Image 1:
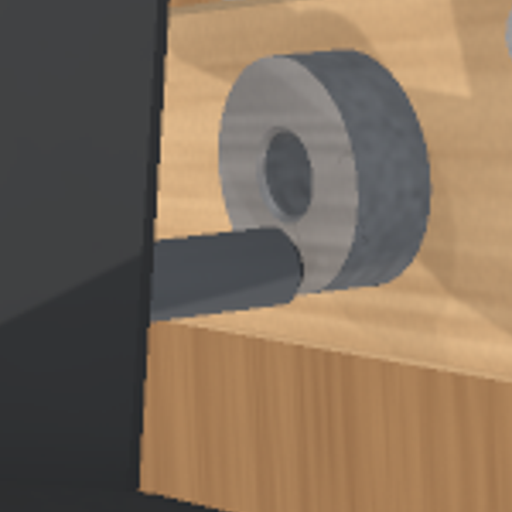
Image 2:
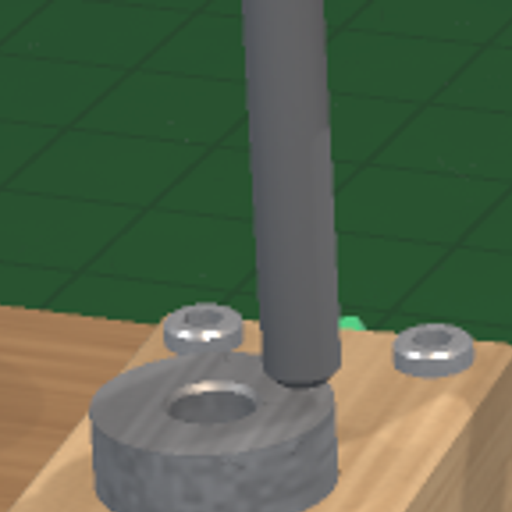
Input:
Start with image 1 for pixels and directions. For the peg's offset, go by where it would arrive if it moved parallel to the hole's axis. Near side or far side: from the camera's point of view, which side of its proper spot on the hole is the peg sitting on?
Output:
Near side
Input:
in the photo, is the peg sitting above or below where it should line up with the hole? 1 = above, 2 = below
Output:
2
